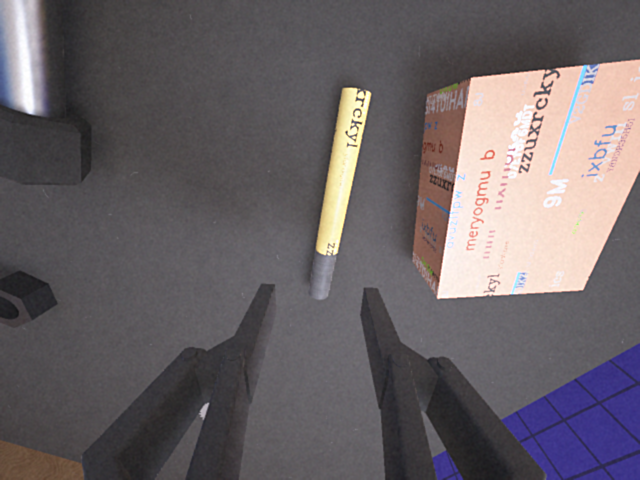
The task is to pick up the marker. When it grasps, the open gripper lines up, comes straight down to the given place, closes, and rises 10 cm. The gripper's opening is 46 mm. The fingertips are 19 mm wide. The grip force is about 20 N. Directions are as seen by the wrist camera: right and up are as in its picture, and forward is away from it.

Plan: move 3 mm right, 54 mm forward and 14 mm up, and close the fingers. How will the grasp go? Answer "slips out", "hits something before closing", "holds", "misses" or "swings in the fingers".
holds

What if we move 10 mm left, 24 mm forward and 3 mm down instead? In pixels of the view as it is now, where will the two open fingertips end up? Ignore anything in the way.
(268, 294) and (340, 296)

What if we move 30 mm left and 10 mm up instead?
(220, 279) and (306, 282)
